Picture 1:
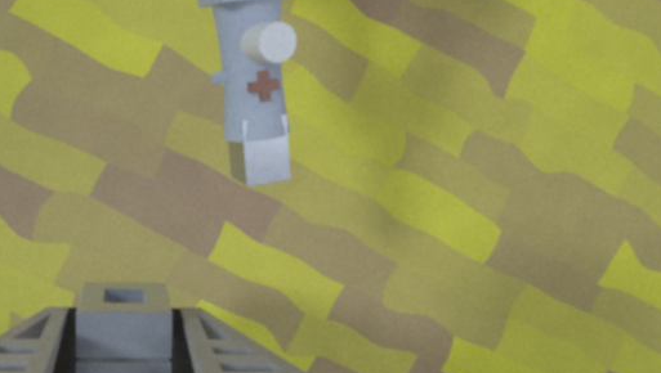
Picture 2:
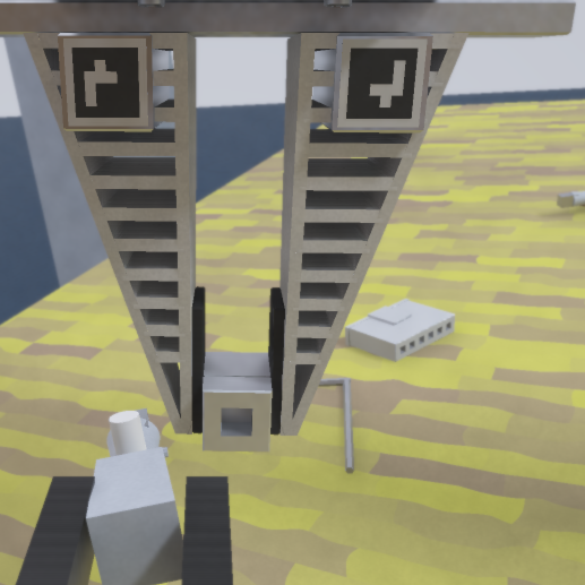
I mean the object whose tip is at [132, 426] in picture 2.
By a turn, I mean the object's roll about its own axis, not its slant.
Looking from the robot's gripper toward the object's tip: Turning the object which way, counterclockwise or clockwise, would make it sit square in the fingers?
clockwise
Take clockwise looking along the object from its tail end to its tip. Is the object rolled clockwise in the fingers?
no
